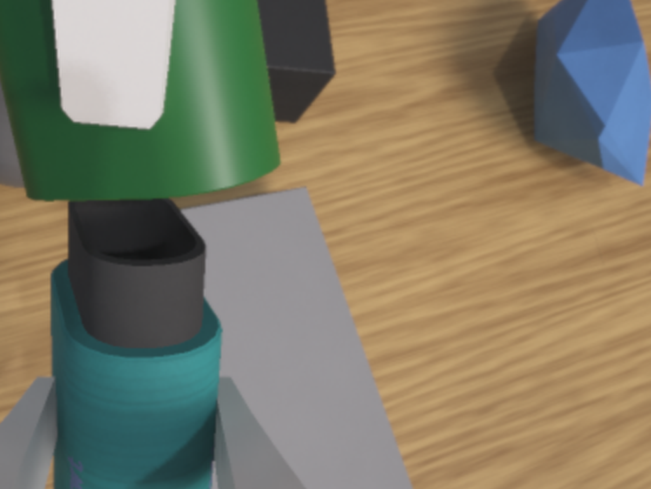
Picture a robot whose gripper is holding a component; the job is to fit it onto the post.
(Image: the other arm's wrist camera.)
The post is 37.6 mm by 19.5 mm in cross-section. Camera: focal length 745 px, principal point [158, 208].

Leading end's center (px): [147, 179]
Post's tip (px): [132, 222]
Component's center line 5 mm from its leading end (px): [141, 146]
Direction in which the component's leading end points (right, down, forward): [0.18, 0.96, 0.22]
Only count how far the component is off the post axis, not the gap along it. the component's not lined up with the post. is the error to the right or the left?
to the right
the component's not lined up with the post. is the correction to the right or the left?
to the left
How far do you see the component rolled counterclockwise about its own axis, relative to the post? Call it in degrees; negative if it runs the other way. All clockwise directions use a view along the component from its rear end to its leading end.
42
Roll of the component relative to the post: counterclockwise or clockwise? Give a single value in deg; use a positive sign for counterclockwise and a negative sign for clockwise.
42
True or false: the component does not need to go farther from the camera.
False
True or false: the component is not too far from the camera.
True
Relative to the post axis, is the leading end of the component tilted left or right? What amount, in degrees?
12° right
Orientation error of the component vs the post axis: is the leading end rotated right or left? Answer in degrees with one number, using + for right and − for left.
12
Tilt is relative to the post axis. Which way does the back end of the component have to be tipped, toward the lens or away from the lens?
Toward the lens
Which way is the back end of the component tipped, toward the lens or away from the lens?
Away from the lens
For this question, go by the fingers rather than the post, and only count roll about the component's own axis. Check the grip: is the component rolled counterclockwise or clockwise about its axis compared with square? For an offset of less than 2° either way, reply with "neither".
Clockwise
